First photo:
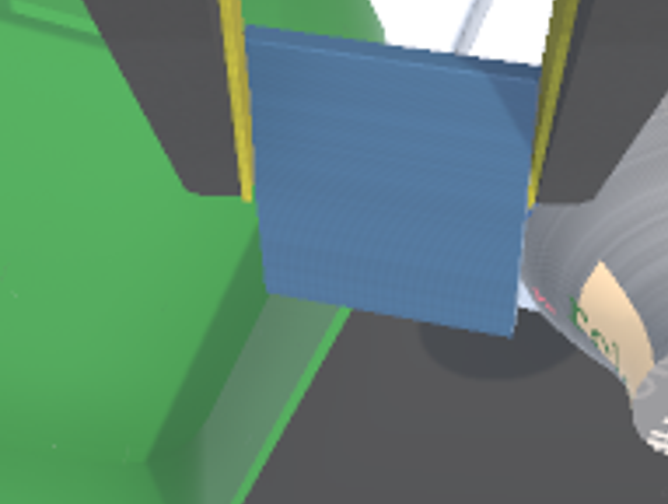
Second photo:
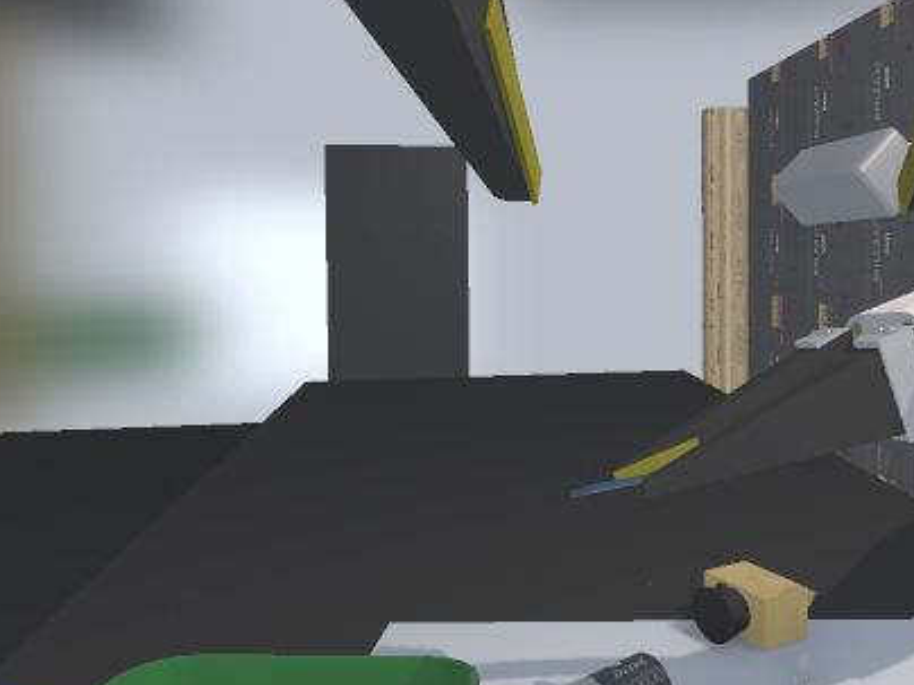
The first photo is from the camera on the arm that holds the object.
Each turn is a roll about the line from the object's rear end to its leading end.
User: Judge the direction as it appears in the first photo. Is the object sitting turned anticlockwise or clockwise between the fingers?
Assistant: clockwise
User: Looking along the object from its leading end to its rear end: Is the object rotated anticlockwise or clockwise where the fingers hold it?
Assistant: anticlockwise
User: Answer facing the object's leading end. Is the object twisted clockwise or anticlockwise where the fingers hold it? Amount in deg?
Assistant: anticlockwise, 12.6 degrees
